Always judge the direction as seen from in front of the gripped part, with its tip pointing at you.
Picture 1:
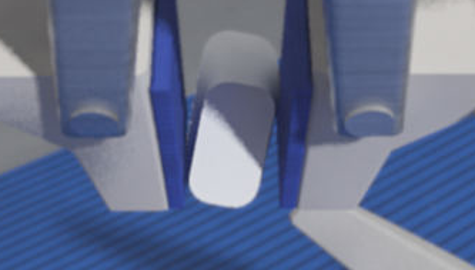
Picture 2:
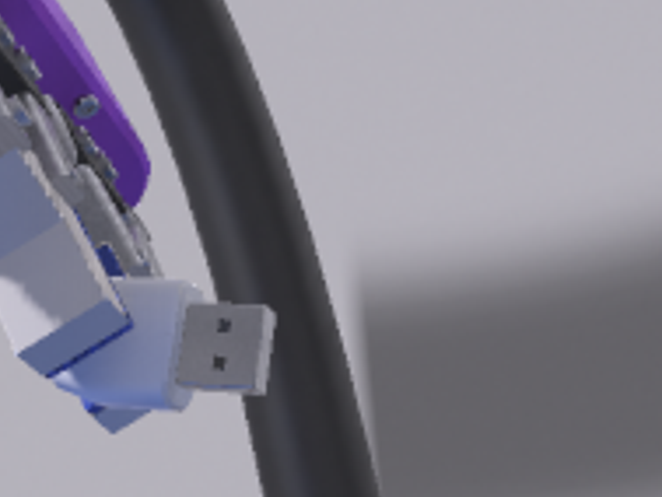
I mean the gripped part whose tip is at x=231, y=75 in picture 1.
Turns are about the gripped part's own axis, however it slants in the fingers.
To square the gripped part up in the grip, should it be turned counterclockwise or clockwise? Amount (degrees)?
clockwise, 11 degrees

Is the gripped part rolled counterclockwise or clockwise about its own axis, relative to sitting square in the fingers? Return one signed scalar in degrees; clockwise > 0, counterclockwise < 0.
-11
